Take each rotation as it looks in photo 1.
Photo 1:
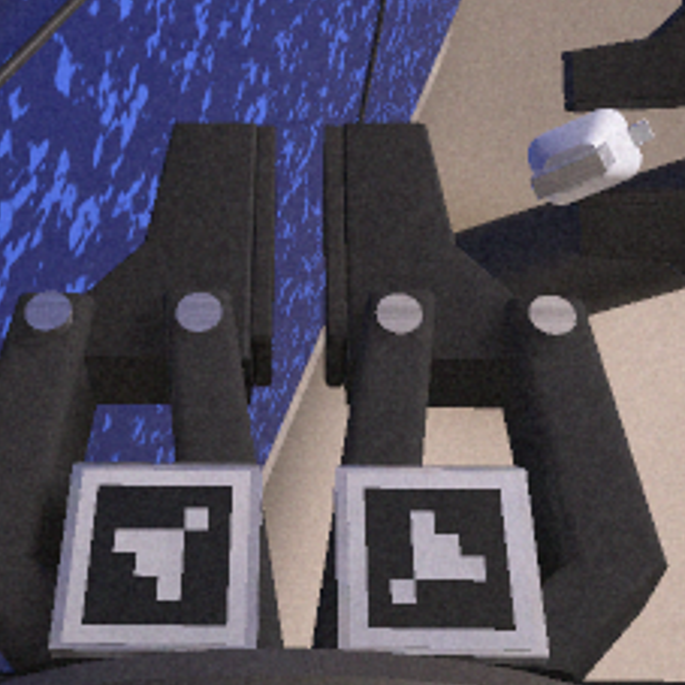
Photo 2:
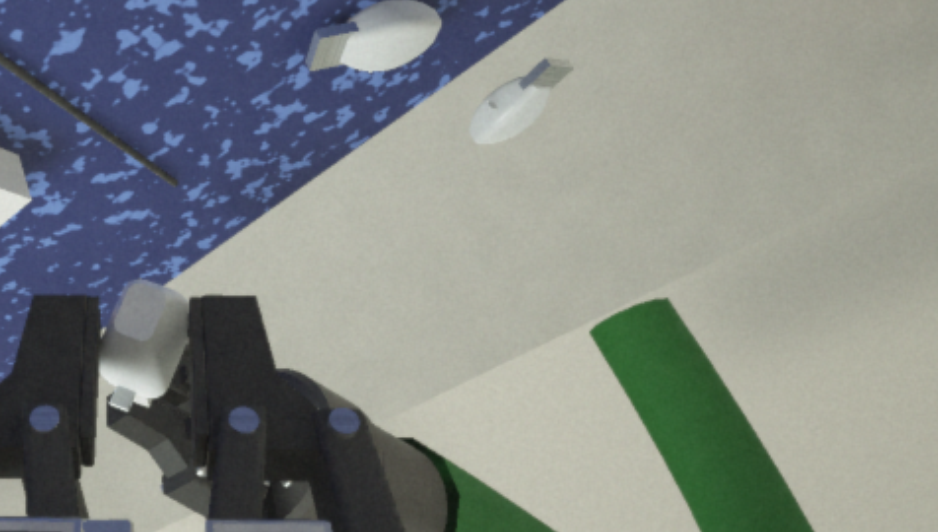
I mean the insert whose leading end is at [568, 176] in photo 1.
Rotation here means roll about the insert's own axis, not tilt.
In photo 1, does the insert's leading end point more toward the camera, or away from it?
toward
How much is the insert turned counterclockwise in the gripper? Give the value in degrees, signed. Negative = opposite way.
22
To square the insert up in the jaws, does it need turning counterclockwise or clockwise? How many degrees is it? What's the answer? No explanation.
22° clockwise
